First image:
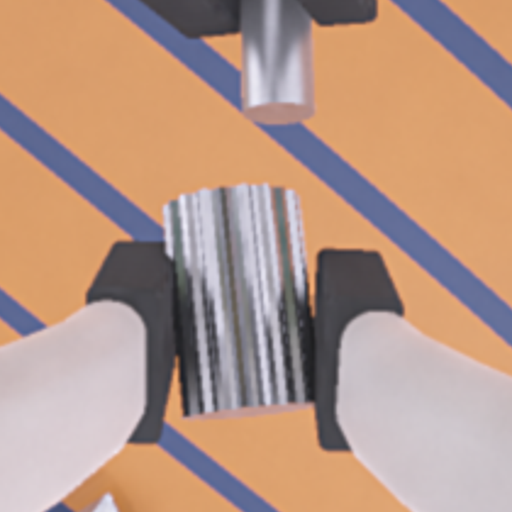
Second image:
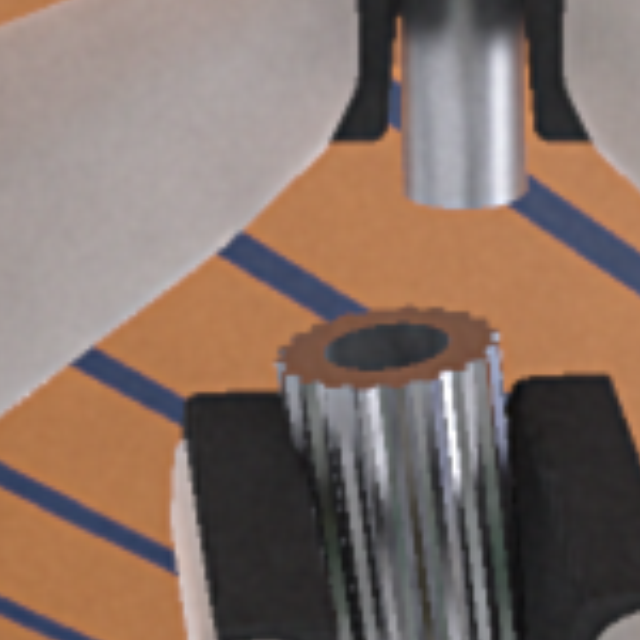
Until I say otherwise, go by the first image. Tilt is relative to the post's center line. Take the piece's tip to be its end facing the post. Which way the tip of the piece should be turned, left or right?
It should be turned to the right.
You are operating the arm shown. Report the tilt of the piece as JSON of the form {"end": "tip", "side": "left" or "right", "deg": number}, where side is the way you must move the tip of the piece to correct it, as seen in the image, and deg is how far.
{"end": "tip", "side": "right", "deg": 5}
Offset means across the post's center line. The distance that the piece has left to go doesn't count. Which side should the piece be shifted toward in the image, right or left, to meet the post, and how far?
Right, 5.7 mm
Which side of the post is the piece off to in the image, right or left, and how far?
Left, 5.7 mm
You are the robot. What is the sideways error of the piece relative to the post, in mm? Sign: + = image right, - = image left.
-5.7 mm
